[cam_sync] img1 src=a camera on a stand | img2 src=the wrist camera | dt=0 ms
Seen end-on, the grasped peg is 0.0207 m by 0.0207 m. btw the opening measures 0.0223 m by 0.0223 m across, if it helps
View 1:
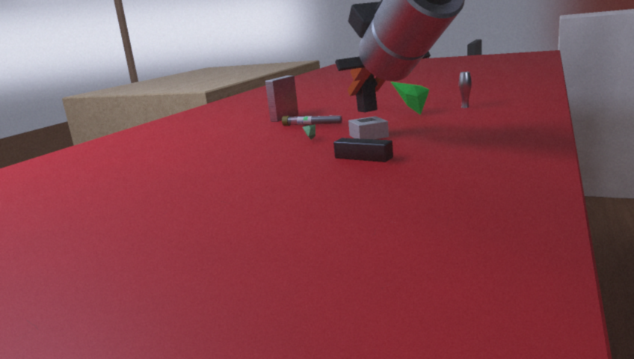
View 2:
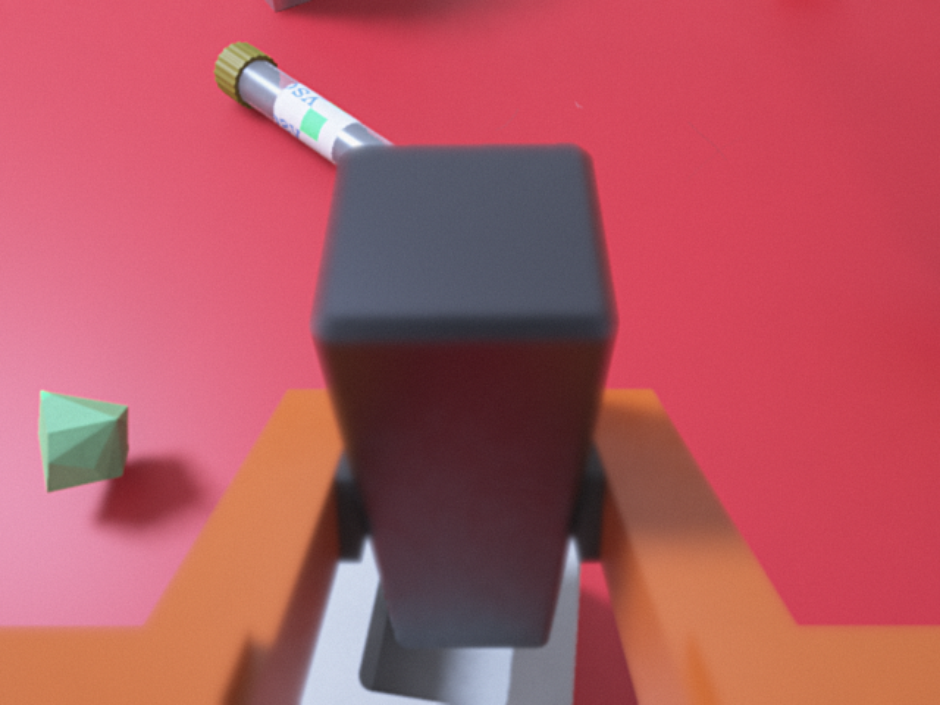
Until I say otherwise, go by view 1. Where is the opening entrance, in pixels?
(366, 120)
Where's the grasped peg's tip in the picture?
(367, 110)
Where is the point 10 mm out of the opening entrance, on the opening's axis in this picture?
(366, 112)
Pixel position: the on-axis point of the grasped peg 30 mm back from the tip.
(365, 88)
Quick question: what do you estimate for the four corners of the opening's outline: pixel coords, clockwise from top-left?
(356, 119), (371, 117), (377, 120), (361, 122)
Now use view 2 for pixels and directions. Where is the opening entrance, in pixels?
(442, 623)
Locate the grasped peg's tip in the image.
(472, 576)
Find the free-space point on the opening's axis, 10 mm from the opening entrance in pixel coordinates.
(440, 603)
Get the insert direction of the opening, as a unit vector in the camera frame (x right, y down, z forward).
[0.00, 0.57, 0.82]
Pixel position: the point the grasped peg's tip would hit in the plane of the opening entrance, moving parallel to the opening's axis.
(472, 600)
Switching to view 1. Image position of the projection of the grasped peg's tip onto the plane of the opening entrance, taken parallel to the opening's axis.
(368, 119)
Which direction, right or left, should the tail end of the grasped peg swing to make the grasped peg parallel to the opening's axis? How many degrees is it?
right, 2°
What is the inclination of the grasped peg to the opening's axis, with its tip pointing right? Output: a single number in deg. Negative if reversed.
2
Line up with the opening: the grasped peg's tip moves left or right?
left
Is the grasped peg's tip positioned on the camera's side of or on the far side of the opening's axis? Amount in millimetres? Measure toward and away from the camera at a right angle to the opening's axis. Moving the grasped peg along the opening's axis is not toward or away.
far side, 5.2 mm
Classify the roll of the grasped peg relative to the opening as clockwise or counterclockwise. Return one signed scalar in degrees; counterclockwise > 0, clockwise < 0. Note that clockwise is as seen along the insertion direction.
8
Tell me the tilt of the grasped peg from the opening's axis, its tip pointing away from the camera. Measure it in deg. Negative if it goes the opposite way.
-3
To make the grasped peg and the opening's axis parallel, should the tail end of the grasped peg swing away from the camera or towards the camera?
towards
